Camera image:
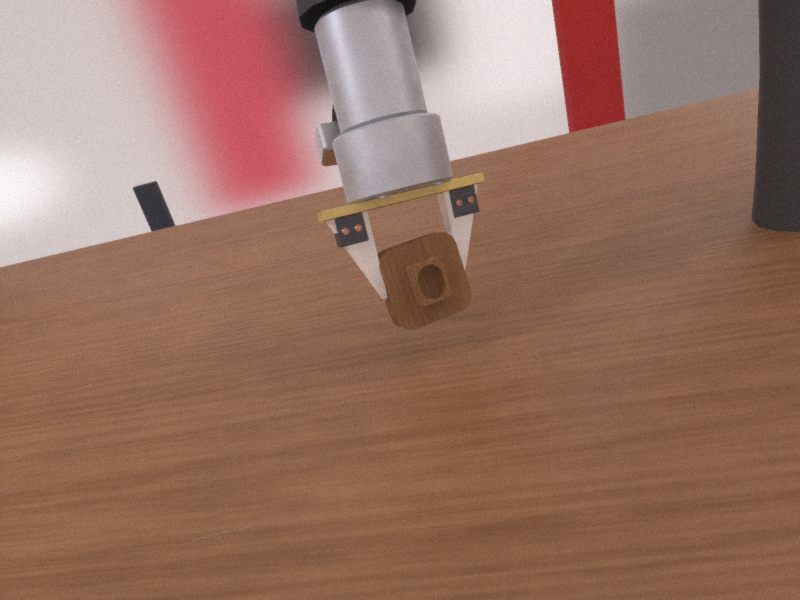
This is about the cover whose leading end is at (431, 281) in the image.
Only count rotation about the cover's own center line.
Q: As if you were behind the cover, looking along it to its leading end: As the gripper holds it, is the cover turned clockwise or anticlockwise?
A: clockwise

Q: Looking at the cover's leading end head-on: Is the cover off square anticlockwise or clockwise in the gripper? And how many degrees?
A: 5° anticlockwise
